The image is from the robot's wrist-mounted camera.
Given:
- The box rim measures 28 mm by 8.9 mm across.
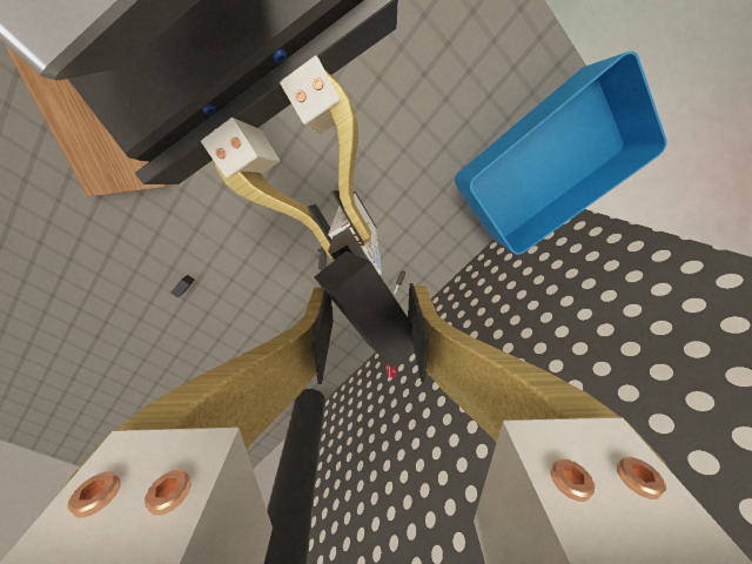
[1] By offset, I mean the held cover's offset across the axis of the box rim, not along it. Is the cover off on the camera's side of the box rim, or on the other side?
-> the camera's side

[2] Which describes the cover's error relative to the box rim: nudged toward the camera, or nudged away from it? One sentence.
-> It's nudged toward the camera.

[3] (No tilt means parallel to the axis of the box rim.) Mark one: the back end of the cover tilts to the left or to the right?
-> right

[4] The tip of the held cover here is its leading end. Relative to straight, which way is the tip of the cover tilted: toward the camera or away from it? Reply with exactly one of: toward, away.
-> away

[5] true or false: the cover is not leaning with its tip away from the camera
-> false

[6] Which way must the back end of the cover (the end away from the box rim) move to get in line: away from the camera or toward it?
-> Away from the camera

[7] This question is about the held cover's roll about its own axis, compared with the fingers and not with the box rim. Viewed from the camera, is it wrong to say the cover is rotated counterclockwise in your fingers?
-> No

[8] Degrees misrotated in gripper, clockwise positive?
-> -33°

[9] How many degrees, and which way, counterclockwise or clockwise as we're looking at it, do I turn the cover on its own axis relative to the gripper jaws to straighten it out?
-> 33 degrees clockwise

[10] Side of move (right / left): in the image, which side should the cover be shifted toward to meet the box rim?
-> Left
